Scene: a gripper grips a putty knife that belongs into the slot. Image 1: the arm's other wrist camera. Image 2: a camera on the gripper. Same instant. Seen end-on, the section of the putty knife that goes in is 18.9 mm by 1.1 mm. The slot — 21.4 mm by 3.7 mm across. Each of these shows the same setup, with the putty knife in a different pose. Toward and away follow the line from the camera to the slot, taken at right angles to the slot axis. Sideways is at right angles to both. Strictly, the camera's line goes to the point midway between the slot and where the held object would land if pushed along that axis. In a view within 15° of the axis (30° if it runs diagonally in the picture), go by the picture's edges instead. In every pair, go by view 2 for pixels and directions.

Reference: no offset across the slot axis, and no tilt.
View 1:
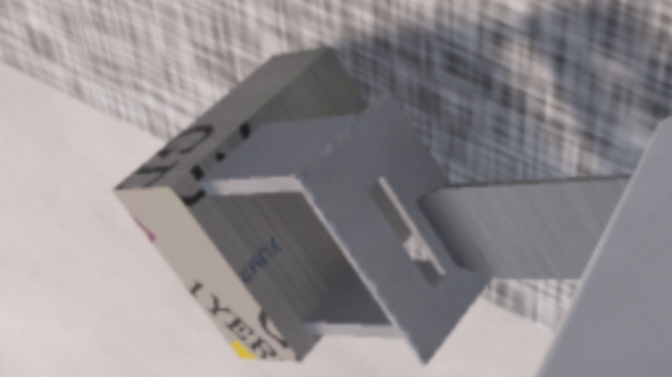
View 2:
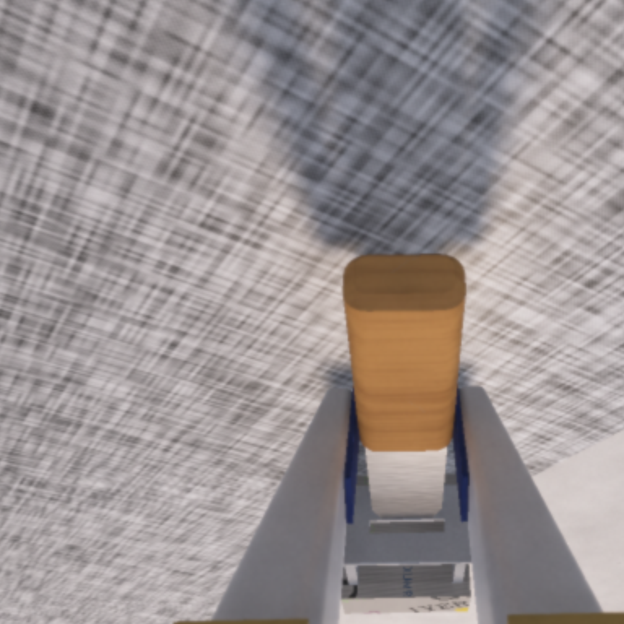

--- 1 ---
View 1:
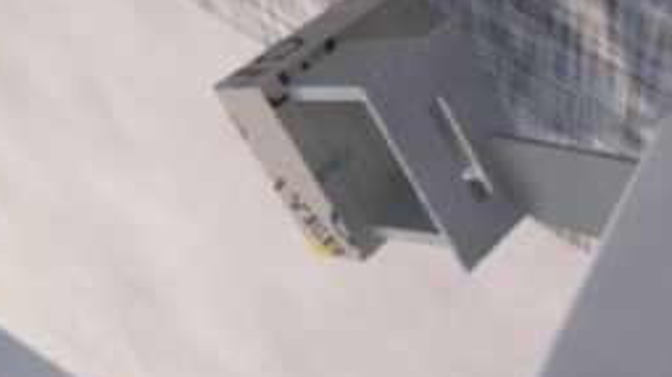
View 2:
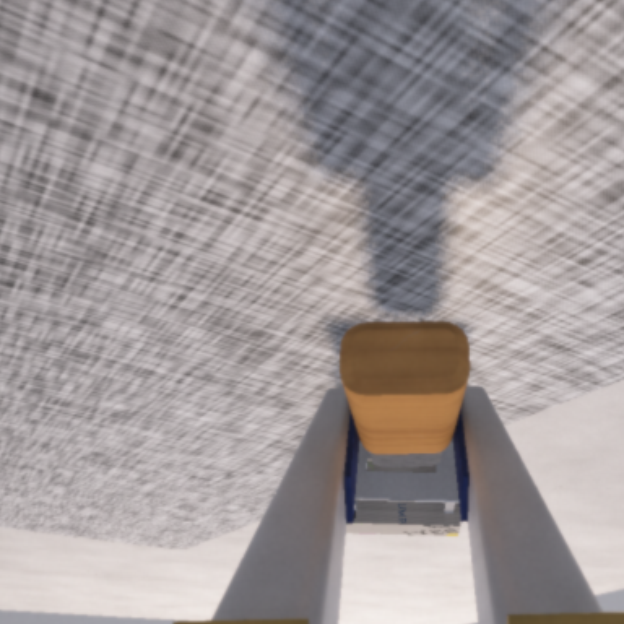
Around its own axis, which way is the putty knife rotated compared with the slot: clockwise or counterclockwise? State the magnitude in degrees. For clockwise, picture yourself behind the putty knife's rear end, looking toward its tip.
counterclockwise, 3°

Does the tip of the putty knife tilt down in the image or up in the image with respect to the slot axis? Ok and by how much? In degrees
up, 7°

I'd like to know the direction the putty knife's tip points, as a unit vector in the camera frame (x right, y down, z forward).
[-0.01, 0.44, 0.90]

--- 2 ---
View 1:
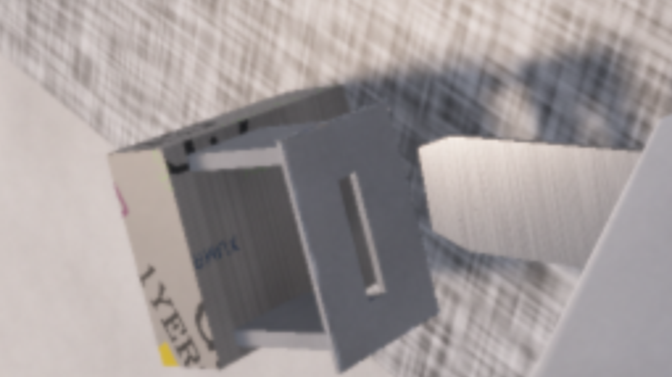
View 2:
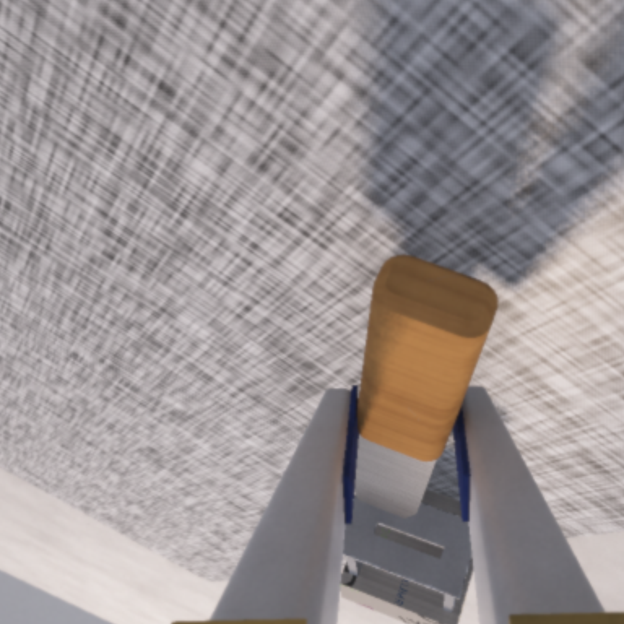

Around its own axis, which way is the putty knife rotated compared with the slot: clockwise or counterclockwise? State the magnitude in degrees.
counterclockwise, 1°

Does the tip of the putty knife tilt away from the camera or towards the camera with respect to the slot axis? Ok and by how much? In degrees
away, 3°

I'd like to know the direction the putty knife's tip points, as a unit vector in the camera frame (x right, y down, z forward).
[-0.12, 0.62, 0.78]

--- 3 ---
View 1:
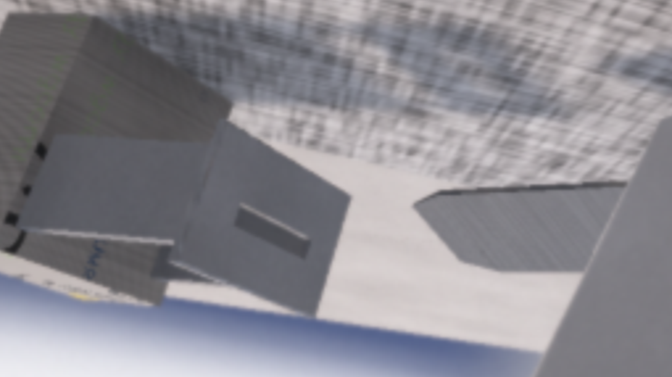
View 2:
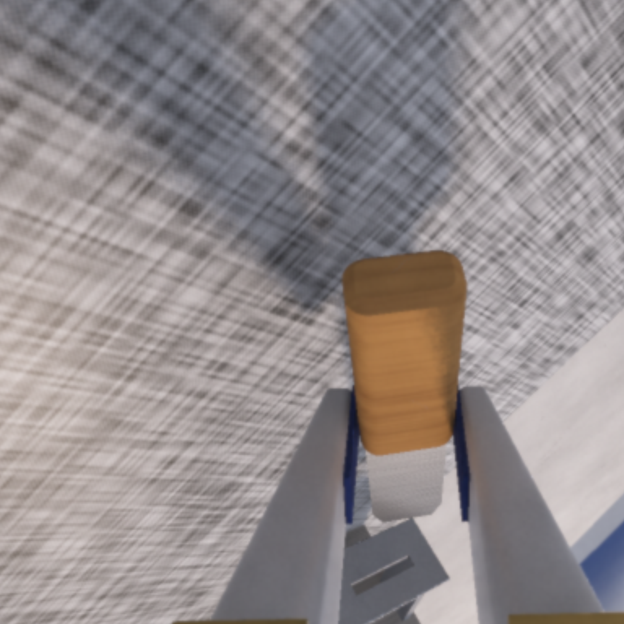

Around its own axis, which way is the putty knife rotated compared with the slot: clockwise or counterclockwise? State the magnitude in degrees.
clockwise, 23°

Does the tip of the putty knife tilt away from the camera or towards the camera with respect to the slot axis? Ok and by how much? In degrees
away, 18°

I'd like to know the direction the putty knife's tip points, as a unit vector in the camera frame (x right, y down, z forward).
[-0.01, 0.65, 0.76]

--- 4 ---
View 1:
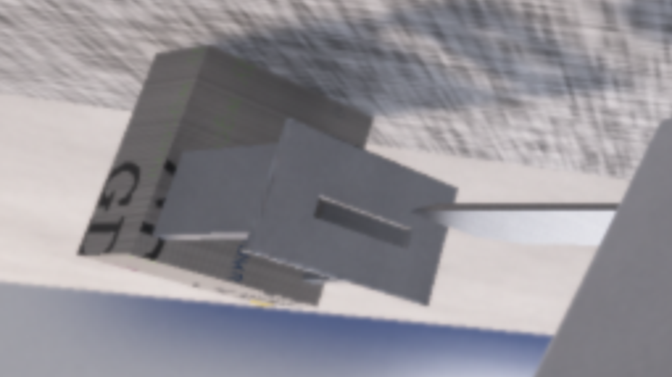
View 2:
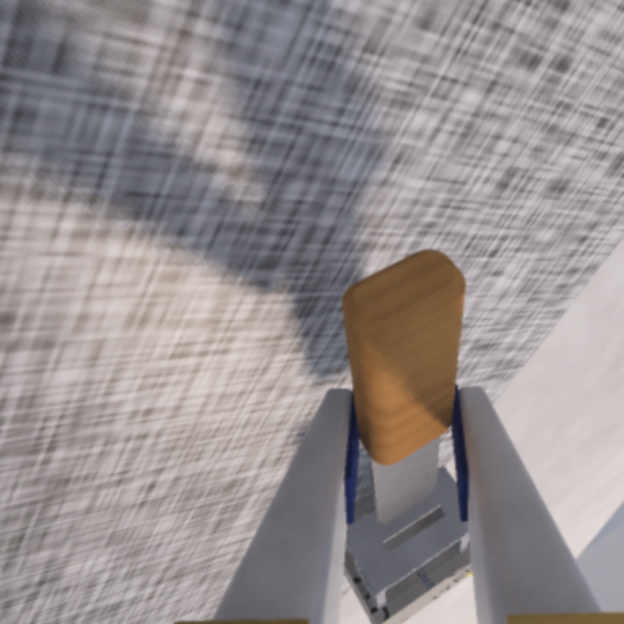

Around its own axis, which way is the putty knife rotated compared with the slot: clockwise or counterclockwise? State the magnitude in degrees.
0°

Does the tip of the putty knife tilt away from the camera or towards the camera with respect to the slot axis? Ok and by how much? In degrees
away, 2°

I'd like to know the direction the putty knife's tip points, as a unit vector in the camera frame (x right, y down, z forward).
[-0.01, 0.62, 0.78]

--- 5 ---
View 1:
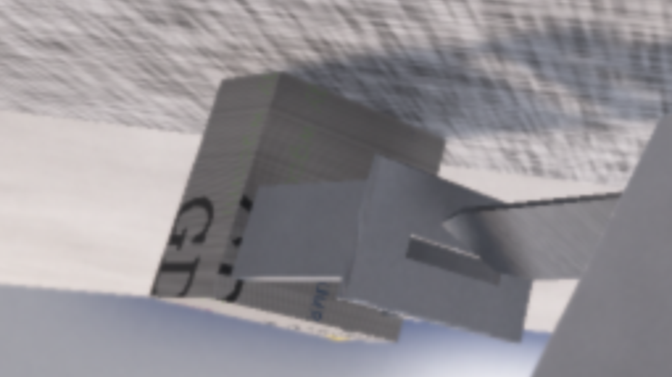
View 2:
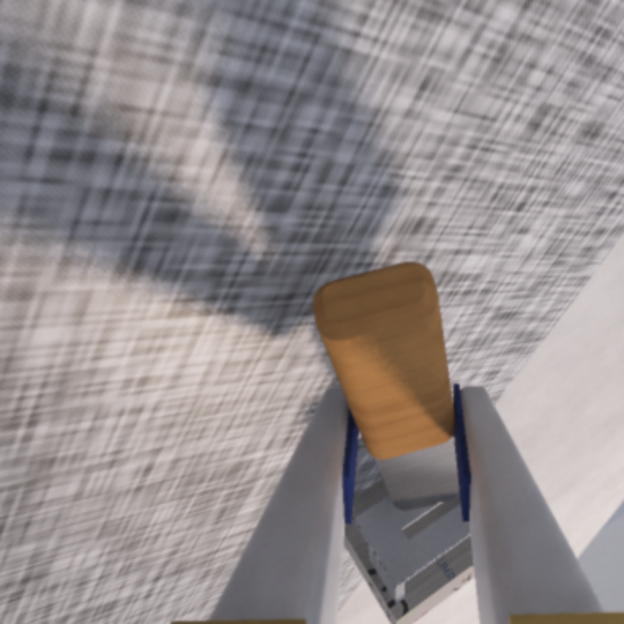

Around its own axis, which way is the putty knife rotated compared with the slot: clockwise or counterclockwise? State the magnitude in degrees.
clockwise, 21°

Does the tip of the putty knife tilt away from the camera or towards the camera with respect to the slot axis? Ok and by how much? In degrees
away, 4°

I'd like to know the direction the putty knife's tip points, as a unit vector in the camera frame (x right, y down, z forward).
[0.10, 0.60, 0.79]
